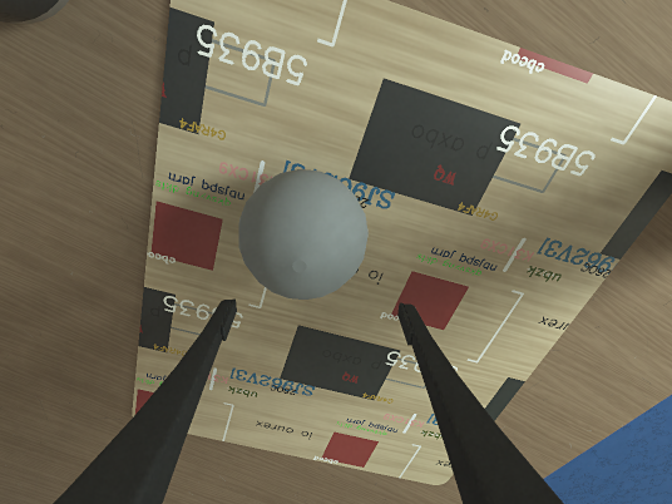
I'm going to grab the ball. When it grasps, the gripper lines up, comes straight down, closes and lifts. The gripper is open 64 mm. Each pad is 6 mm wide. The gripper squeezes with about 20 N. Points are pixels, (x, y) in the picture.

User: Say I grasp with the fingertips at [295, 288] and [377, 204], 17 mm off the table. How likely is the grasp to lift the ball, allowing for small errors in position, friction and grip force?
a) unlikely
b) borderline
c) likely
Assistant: b
